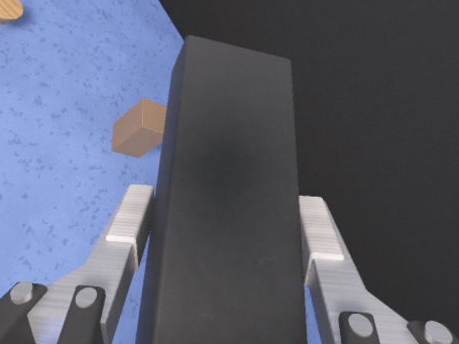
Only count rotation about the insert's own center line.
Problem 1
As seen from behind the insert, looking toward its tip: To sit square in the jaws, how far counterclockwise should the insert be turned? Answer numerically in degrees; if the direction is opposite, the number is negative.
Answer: +19.3
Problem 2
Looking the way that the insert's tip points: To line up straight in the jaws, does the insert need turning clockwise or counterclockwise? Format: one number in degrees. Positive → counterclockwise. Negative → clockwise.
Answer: +19.3
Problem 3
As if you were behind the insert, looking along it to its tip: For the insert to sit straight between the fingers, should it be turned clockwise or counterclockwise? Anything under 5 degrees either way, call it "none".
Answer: Counterclockwise
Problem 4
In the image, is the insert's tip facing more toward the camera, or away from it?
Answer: Away
